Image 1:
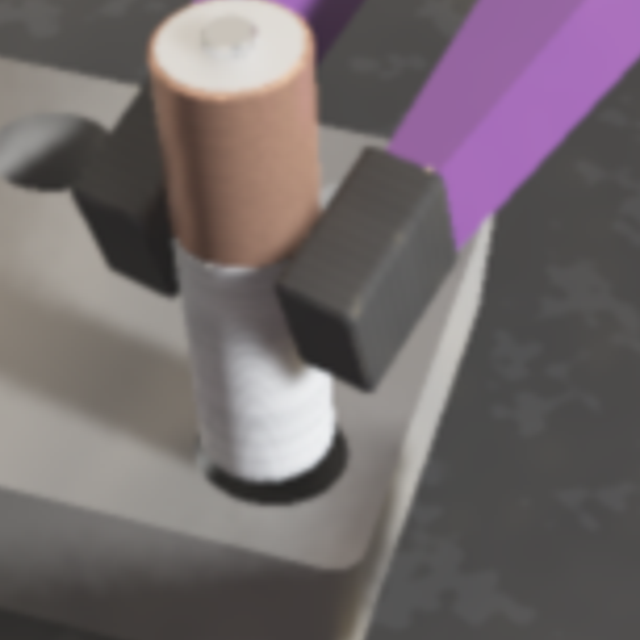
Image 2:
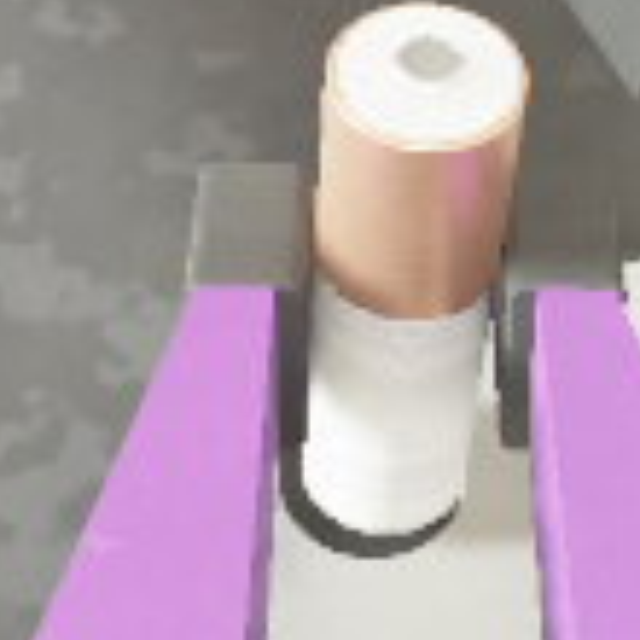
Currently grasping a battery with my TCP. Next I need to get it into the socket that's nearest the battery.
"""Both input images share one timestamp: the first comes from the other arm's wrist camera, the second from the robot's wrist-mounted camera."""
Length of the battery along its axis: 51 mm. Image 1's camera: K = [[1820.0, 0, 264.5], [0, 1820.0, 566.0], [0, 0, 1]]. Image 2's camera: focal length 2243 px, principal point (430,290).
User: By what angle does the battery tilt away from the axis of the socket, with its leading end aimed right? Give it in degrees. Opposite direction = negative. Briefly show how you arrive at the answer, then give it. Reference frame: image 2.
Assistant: Leading end at (383,466)
50 mm back along its center line: (427,71)
If it were straight, that would be at (387,124)
The difference has a component of 40.7 px right
At about 14.42 px/mm, that's 40.7 / 14.42 = 2.8 mm
Its top leans asin(2.8 / 50) = 3° that way, so its leading end points left
So: -3

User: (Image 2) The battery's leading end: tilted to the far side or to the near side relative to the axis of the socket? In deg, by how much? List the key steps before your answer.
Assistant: If it were straight, the battery would be seen about 28° from end-on
It's seen about 34° from end-on
Its top leans 34 - 28 = 6° to the far side, so its leading end points to the near side
So: 6° to the near side

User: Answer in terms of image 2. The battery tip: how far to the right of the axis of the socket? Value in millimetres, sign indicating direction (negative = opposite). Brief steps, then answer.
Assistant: Leading end at (383,466), socket at (372,473)
Gap along the axis ≈ 1.9 mm
Pushed straight in, it lands at (383,476)
Its miss has a component of 11.4 px right
Scale that way ≈ 11.33 px/mm
Offset = 11.4 / 11.33 = 1.0 mm
So: 1.0
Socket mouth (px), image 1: (271,449)
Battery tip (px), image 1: (266,432)
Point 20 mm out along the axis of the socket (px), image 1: (279,310)
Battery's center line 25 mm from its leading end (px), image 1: (250,259)
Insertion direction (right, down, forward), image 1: [-0.04, 0.65, 0.76]
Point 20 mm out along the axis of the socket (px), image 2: (372,357)
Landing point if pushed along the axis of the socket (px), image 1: (265,444)

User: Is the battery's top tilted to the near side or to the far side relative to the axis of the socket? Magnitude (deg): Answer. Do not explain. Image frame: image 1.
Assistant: 3° to the near side

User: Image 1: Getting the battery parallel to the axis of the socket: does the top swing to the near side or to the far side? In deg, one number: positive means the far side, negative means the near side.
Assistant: 3

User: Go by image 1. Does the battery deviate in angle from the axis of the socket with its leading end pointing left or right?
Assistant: Right

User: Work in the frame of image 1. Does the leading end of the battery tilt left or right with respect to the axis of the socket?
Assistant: Right
